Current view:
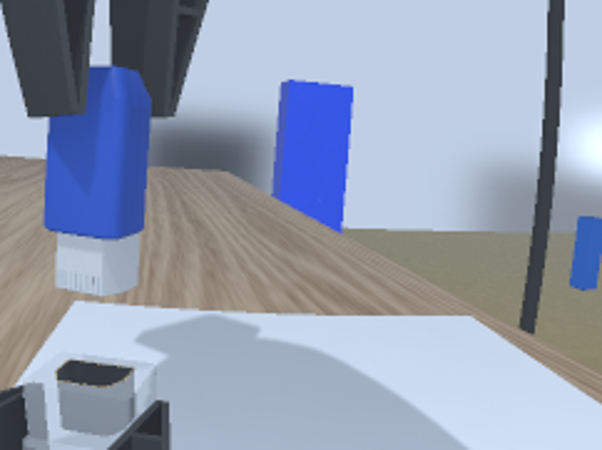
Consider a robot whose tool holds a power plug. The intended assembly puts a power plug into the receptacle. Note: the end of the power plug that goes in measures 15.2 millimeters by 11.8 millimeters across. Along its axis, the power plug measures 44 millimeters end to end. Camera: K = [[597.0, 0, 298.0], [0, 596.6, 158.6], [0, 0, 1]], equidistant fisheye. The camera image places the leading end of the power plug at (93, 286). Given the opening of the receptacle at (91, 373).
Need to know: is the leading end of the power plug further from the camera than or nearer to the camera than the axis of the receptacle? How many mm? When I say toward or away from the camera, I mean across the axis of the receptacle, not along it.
1.5 mm nearer
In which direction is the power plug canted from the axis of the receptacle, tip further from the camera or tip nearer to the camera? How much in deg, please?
1.8 deg further
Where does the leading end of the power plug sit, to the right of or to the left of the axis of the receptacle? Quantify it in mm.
1.2 mm right
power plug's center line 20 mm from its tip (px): (96, 189)
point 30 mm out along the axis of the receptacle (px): (86, 237)
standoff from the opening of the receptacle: 20.1 mm
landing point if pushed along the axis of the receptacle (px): (96, 376)
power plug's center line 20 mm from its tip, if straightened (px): (92, 189)
